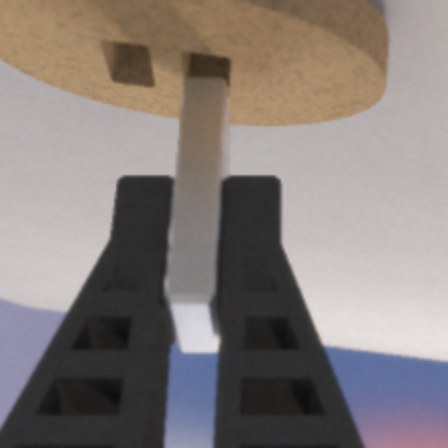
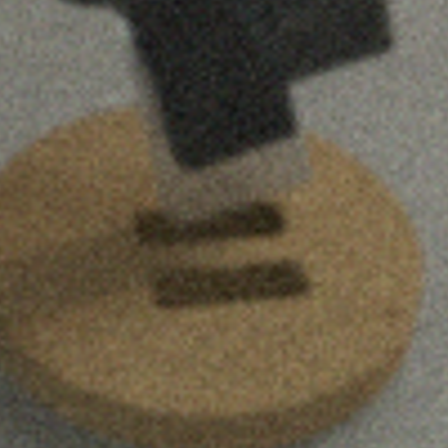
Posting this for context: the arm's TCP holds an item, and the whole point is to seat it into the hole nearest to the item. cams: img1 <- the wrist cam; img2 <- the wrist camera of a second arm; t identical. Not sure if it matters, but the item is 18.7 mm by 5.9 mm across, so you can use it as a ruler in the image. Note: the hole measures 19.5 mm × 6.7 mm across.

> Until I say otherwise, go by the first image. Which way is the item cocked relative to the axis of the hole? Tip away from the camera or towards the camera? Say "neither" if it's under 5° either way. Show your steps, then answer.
If it were straight, the item would be seen about 75° from end-on
It's seen about 61° from end-on
Its tail end leans 75 - 61 = 14° towards the camera, so its tip points away from the camera
=> Away
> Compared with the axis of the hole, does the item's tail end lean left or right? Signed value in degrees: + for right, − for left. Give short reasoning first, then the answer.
Tip at (208, 108)
20 mm back along its center line: (199, 247)
If it were straight, that would be at (184, 256)
The difference has a component of 13.4 px right
At about 7.67 px/mm, that's 13.4 / 7.67 = 1.7 mm
Its tail end leans asin(1.7 / 20) = 5° that way, so its tip points left
=> 5
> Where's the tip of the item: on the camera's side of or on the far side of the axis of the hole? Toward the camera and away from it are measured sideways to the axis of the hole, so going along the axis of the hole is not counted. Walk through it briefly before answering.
The first image: tip at (208, 108), hole at (206, 76)
The second image: tip at (238, 196), hole at (209, 223)
Let g be the gap along the axis, d the offset away from the first image's camera, and s the offset to the right in the first image
s ≈ 1.0 mm
In the first image it looks 4.4 mm out along the axis: 0.96 g + 0.29 d = 4.4
In the second image it looks 3.3 mm across the axis (right is positive): 0.97 d - 0.24 s = 3.3
Solving: g = 3.5 mm, d = 3.6 mm
=> Far side
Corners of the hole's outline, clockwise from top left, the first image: (181, 50), (231, 57), (228, 98), (184, 92)
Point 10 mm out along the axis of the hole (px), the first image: (194, 147)
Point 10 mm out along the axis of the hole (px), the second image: (215, 163)
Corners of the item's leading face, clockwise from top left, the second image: (169, 208), (296, 165), (308, 184), (179, 228)
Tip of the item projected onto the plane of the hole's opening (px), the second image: (236, 216)
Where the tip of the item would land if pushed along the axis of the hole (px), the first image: (212, 84)
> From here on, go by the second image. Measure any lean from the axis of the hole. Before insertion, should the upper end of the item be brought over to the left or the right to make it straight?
right
